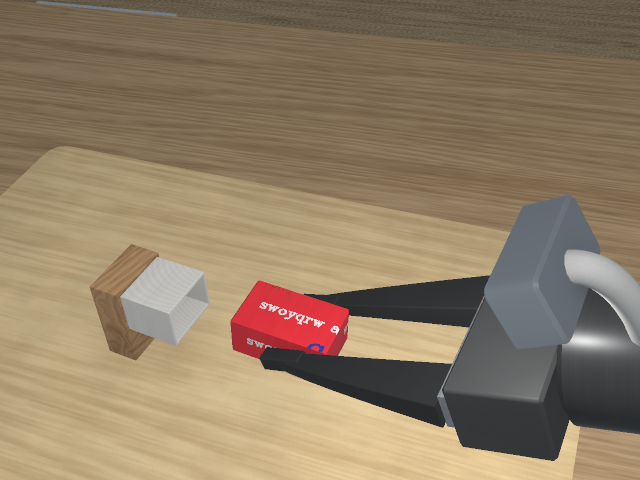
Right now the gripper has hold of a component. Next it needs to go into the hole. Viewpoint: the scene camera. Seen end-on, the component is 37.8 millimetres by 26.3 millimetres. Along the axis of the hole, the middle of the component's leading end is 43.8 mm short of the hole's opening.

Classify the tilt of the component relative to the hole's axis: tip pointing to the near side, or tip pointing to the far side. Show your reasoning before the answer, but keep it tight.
If it were straight, the component would be seen about 66° from end-on
It's seen about 71° from end-on
Its tail end leans 71 - 66 = 5° to the far side, so its tip points to the near side
=> near side

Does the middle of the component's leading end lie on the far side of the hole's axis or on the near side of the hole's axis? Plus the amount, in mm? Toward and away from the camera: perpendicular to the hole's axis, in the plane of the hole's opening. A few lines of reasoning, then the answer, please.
Tip at (244, 314), hole at (190, 308)
Gap along the axis ≈ 43.8 mm
Pushed straight in, it lands at (185, 294)
Its miss has a component of 9.4 px to the near side
Scale that way ≈ 0.74 px/mm
Offset = 9.4 / 0.74 = 12.7 mm
=> near side, 12.7 mm

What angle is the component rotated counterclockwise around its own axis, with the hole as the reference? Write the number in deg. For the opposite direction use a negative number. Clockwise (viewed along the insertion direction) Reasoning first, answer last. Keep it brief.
Across its tip, its midline runs from (231, 334) to (257, 295)
Matched to the hole, that would run from (231, 334) to (257, 295)
So it's rolled about 0°
=> 0
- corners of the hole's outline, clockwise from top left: (203, 274), (208, 303), (177, 343), (170, 314)
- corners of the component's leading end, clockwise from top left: (257, 281), (258, 308), (232, 347), (230, 320)
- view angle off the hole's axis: 62°
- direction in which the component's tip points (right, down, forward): [-0.92, -0.28, 0.28]
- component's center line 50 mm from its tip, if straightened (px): (317, 338)
